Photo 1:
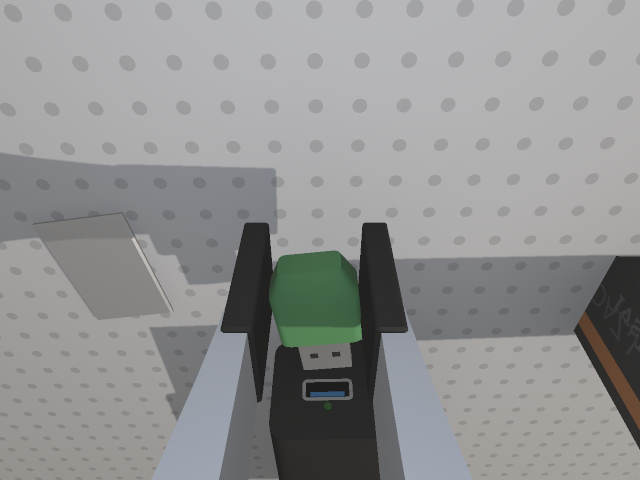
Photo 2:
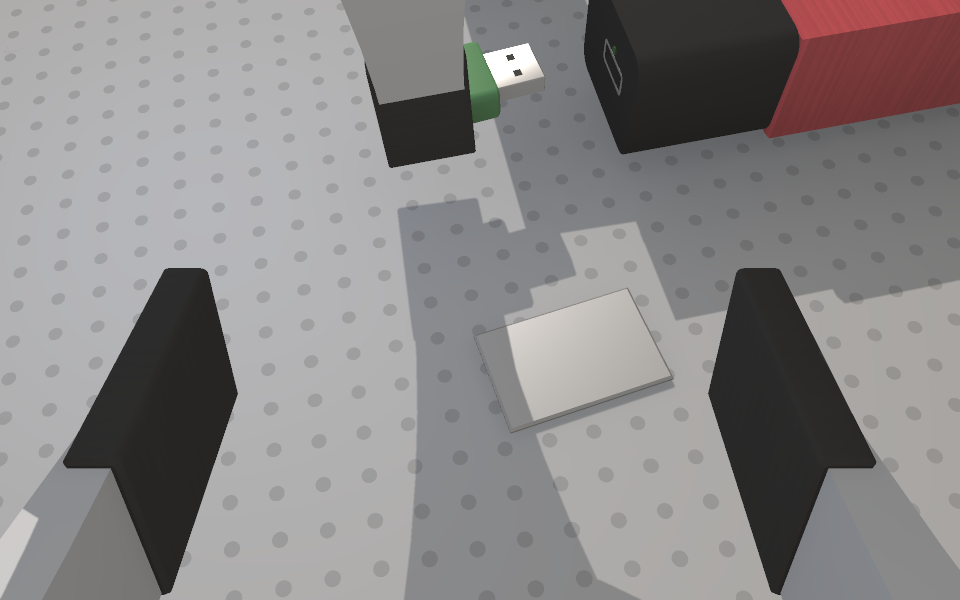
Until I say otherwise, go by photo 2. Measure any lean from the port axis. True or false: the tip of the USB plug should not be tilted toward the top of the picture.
True
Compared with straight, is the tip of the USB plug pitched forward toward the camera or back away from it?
The tip is pitched back away from the camera.
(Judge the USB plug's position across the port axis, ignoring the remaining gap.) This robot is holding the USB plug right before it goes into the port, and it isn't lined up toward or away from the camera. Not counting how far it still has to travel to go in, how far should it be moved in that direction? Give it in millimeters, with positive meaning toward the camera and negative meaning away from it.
-2.8 mm
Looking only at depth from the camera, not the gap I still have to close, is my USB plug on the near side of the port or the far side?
It's on the near side.
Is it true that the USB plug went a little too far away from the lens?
No
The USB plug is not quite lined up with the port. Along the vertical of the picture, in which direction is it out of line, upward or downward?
Upward
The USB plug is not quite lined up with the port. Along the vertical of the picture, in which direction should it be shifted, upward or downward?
Downward
